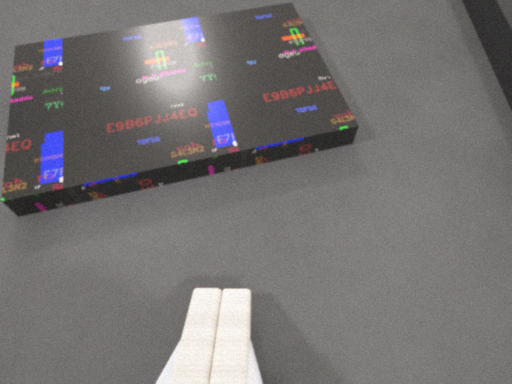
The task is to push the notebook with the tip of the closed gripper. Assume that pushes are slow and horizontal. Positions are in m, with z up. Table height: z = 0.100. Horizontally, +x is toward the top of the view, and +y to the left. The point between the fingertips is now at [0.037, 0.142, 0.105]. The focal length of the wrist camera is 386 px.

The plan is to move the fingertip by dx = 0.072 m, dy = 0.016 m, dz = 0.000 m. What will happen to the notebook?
It slides along with almost no turn.
